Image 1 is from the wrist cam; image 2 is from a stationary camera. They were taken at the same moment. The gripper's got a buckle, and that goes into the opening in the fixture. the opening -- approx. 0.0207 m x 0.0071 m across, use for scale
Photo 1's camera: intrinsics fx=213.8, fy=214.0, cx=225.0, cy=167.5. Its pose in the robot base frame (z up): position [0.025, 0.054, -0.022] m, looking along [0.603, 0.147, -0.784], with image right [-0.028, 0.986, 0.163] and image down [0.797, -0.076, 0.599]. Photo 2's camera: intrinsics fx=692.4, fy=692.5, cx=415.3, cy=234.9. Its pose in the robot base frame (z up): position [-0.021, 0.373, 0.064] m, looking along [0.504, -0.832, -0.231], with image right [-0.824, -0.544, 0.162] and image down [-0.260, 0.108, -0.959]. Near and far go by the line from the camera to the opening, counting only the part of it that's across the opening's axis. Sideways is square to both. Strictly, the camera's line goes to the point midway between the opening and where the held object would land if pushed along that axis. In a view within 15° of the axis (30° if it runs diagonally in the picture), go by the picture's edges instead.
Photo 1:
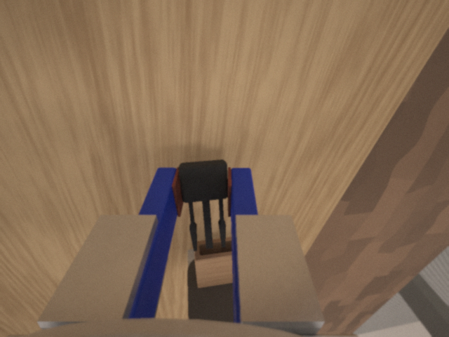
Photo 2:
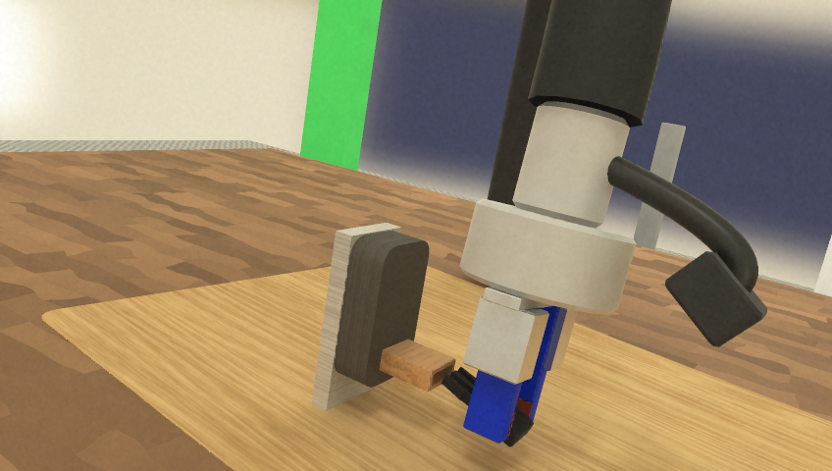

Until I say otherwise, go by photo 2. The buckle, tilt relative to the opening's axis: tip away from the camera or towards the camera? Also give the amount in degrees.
Towards, 9.7 degrees
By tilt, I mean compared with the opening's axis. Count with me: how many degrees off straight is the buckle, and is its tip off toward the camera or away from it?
9.7 degrees, toward the camera.
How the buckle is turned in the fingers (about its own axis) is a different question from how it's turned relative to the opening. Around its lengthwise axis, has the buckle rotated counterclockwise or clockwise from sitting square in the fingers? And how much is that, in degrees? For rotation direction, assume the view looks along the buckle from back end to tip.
Counterclockwise, 8.0 degrees
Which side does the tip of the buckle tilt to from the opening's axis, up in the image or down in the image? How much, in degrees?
Up, 16.6 degrees
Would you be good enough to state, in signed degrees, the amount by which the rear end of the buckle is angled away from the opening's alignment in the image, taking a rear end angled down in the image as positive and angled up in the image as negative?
+16.6°
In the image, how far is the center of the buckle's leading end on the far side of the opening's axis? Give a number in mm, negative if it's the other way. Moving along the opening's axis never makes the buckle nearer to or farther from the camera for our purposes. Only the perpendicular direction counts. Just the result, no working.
3.9
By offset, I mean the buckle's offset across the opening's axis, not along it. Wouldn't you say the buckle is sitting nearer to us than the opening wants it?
No
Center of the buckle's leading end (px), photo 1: (209,245)
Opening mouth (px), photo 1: (217,247)
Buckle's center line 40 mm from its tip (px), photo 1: (204,179)
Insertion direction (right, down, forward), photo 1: [-0.03, 0.80, 0.60]
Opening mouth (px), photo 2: (442,375)
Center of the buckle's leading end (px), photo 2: (451,374)
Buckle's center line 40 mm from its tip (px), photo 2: (509,423)
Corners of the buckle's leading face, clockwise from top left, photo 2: (445,374), (461,366), (456,374), (440,383)
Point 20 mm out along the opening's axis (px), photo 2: (474,388)
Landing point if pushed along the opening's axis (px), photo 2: (446,372)
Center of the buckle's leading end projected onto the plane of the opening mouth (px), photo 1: (209,248)
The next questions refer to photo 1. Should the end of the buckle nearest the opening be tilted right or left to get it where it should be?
left
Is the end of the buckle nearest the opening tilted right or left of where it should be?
right
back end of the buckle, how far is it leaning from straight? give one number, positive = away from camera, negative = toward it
+19.0°
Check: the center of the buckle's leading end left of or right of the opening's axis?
Left
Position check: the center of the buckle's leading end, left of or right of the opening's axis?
Left
